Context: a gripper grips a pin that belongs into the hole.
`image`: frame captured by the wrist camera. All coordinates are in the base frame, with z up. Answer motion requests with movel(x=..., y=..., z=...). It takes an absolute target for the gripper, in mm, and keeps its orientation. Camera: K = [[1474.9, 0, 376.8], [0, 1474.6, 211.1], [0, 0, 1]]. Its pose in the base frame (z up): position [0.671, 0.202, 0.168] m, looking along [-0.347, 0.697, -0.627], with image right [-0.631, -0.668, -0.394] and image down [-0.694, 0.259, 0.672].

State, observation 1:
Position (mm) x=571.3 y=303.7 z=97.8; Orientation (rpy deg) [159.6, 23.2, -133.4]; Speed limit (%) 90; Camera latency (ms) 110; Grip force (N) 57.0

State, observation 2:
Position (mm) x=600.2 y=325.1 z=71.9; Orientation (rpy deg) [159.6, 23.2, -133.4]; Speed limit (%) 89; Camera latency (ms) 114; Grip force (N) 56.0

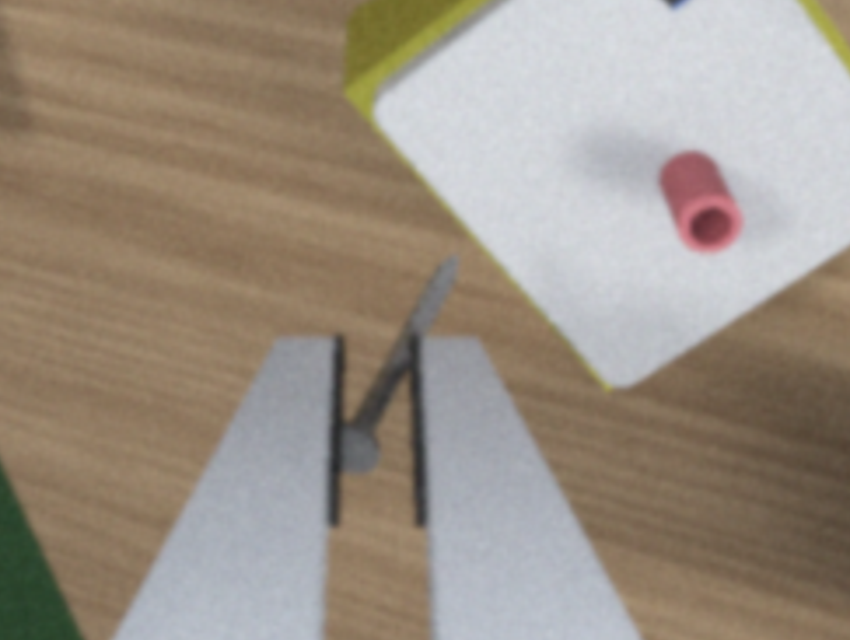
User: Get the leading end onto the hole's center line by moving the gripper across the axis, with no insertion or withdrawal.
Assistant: movel(x=581.2, y=301.4, z=57.9)
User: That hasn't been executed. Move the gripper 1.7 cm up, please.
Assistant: movel(x=600.2, y=325.1, z=88.9)
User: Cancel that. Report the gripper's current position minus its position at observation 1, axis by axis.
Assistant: x=28.9 y=21.4 z=-25.9
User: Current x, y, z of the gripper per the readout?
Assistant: x=600.2 y=325.1 z=71.9
